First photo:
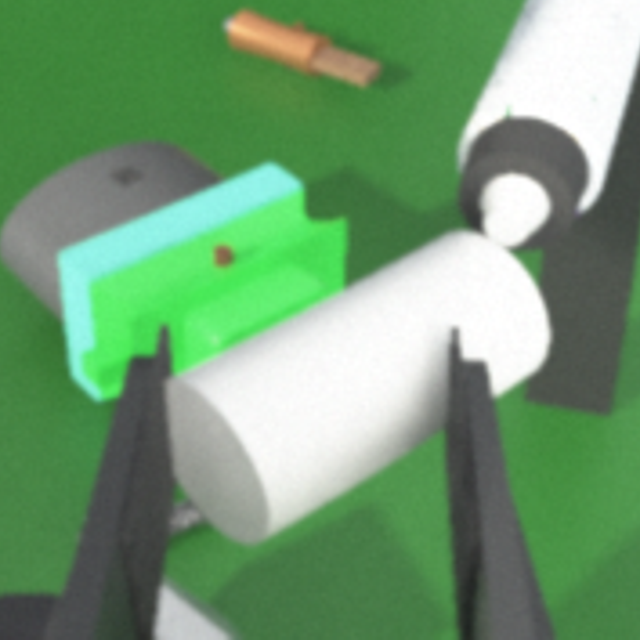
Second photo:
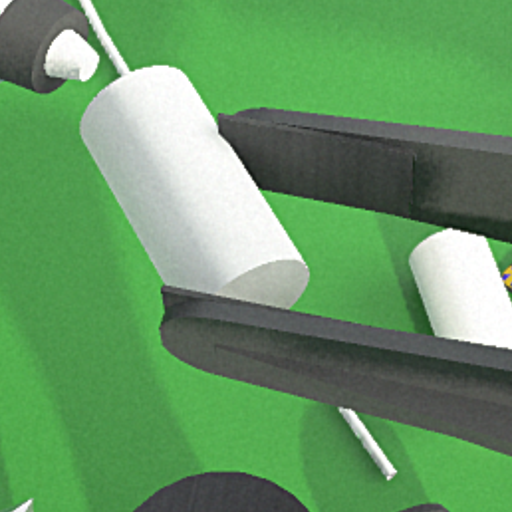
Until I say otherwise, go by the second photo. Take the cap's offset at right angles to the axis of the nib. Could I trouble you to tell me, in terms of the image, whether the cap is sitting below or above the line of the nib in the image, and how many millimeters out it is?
Below, 2.5 mm
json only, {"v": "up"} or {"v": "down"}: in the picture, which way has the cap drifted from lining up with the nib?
{"v": "down"}
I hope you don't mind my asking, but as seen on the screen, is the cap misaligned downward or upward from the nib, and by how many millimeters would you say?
Downward, 2.5 mm
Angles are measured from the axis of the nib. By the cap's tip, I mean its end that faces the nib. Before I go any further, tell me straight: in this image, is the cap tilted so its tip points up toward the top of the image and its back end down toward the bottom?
Yes
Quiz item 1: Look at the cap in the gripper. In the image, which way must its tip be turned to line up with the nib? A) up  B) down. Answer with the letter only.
B
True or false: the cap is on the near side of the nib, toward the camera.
False
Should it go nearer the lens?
Yes
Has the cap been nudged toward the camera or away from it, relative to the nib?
Away from it
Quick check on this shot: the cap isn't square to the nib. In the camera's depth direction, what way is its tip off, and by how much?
Away from the camera, 16°
